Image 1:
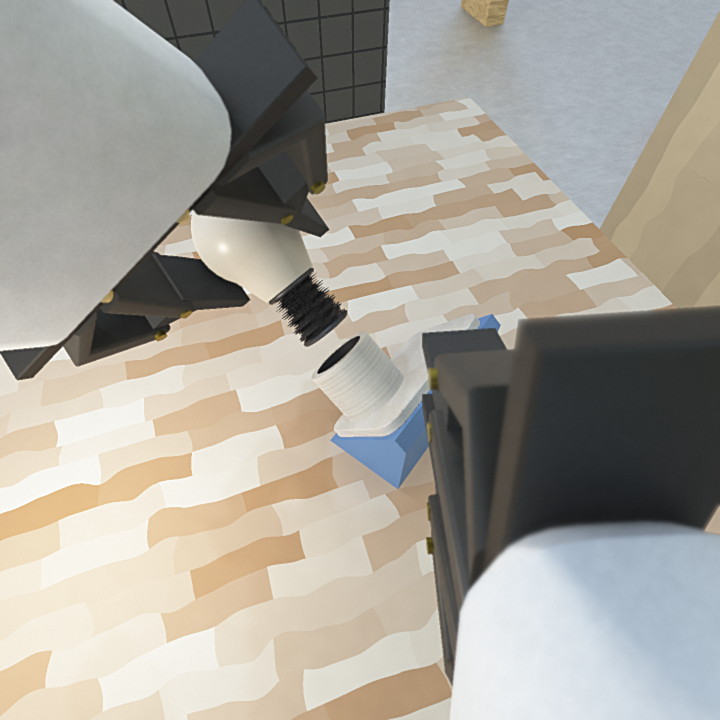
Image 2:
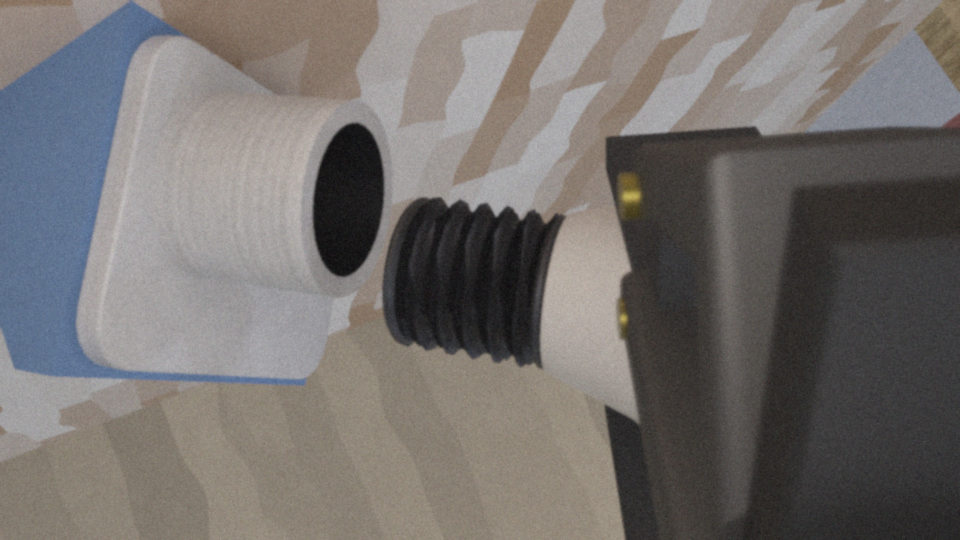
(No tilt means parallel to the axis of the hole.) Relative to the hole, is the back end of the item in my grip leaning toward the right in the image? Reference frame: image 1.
Yes
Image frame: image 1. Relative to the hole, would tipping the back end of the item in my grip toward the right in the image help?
No
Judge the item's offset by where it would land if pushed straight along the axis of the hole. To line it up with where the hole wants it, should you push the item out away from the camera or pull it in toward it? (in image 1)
Push out
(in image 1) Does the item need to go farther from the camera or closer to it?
Farther from the camera, by 10.5 mm.
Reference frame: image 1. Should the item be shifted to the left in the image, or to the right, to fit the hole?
It should be shifted to the left.
